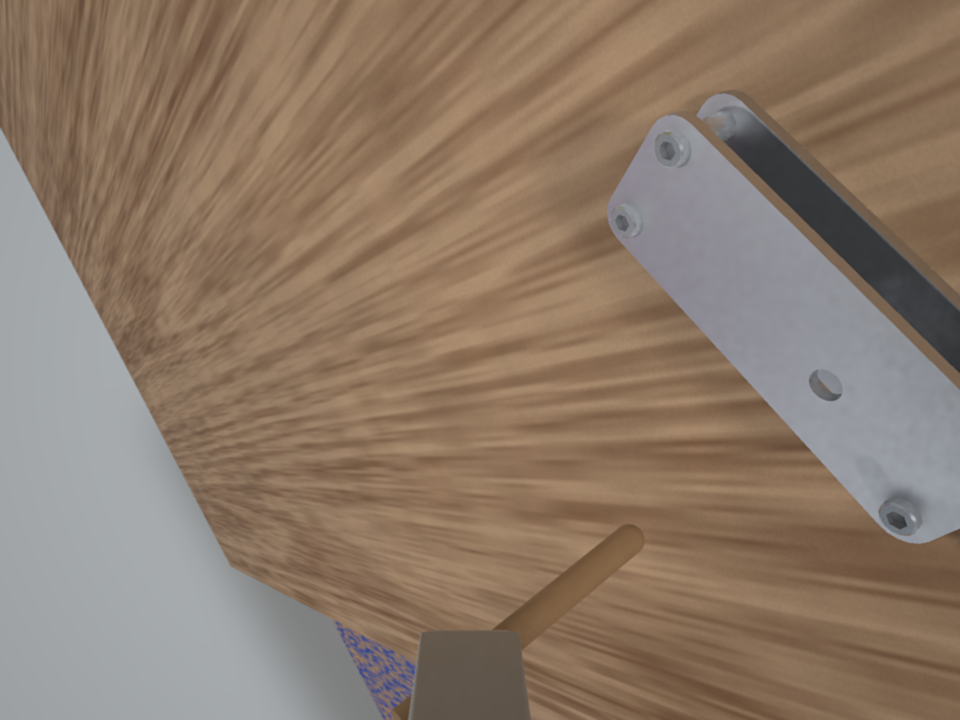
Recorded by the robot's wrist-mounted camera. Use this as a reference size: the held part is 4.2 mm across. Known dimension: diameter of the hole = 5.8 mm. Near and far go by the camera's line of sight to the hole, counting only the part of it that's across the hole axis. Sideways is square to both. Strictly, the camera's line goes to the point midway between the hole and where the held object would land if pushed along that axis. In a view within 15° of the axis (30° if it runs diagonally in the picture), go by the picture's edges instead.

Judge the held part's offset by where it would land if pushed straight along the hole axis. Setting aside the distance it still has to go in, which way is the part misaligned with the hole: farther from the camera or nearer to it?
Farther
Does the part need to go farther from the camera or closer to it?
Closer to the camera, by 3.2 mm.
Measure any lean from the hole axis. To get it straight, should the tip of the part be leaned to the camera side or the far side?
Lean it 2° to the far side.
